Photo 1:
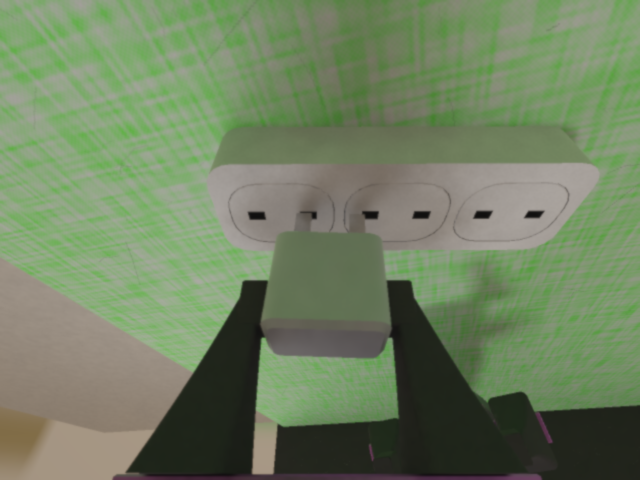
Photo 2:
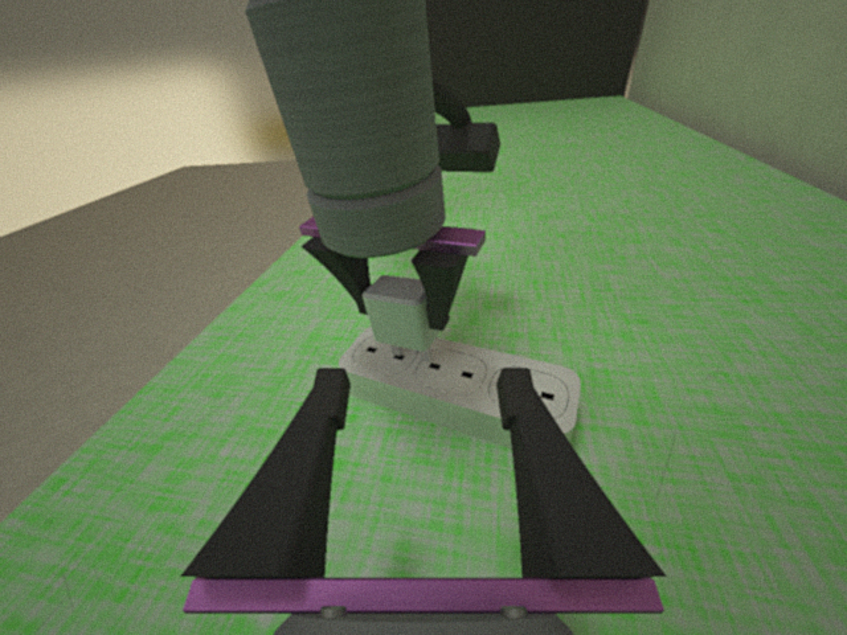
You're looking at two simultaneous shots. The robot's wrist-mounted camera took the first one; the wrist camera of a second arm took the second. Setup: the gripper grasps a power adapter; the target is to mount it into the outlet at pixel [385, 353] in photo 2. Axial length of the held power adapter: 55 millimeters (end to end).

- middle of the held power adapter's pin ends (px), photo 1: [330, 216]
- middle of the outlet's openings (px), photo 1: [282, 215]
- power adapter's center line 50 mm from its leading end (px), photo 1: [326, 328]
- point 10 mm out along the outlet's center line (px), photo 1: [280, 233]
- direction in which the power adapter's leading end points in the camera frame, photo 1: [0.03, -0.75, 0.66]
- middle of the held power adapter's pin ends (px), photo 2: [412, 356]
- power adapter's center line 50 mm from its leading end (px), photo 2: [399, 294]
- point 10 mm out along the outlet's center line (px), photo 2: [382, 342]
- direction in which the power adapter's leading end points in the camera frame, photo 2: [0.13, 0.80, 0.59]
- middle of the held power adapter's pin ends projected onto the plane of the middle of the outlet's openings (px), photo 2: [412, 358]
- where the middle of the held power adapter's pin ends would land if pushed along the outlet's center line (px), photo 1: [330, 213]

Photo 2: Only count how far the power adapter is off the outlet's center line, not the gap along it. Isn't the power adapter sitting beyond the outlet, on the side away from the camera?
No

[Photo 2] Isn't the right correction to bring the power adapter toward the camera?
No

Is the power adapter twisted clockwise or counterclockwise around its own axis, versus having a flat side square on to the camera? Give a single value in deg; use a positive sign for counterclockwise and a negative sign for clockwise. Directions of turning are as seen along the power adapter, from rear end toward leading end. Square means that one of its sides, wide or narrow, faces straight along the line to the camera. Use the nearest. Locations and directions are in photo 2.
-34

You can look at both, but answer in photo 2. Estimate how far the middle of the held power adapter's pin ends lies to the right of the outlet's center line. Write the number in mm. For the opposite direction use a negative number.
17.5

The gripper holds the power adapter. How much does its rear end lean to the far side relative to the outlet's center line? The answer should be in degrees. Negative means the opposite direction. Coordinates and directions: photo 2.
1

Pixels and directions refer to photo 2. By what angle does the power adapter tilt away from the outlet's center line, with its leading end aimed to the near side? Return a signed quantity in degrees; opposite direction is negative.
1

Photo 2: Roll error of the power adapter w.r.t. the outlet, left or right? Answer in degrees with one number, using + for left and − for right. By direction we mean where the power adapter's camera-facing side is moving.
0

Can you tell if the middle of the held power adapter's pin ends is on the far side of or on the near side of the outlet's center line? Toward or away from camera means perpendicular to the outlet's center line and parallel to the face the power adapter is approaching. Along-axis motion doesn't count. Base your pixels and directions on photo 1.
near side

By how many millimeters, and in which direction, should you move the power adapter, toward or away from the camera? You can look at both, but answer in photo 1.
3.1 mm away from the camera

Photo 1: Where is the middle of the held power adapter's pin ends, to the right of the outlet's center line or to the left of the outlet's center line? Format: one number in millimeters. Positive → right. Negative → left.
20.2

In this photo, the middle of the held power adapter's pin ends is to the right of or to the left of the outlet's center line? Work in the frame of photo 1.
right
